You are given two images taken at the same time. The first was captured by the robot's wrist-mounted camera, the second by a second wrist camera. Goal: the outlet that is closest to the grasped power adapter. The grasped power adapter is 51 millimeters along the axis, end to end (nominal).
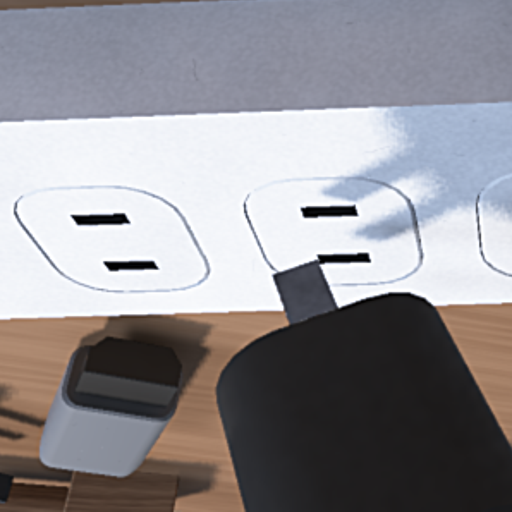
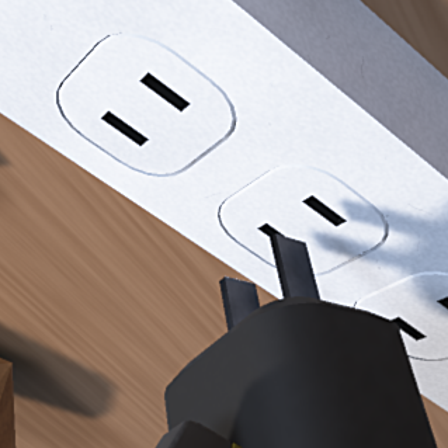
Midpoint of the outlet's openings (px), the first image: (336, 235)
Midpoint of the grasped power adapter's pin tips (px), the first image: (302, 301)
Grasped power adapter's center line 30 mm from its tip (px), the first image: (372, 479)
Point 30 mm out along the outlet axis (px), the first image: (316, 446)
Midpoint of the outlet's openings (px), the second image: (301, 224)
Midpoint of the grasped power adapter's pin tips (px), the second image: (261, 260)
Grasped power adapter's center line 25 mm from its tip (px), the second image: (294, 409)
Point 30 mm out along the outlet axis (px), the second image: (243, 385)
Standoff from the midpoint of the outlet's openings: 9.7 mm
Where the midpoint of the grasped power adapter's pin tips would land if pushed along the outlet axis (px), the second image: (279, 213)
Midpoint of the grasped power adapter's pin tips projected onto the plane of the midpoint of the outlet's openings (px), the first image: (310, 240)
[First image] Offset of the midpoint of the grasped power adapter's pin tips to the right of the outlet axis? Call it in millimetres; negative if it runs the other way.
-3.7
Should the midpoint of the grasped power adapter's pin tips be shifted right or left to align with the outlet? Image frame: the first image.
Right
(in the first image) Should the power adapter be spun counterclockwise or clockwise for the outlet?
Counterclockwise
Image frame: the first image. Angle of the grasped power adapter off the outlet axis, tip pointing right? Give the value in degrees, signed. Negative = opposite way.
-20
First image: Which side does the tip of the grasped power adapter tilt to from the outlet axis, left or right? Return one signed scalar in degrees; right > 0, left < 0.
-20
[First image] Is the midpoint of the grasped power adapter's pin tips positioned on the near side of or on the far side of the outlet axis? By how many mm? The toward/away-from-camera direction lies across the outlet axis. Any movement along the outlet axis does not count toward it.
Far side, 1.8 mm
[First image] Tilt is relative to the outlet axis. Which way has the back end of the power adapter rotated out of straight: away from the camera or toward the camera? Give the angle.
Toward the camera, 20°
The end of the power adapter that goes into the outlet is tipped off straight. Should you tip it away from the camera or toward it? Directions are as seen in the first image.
toward
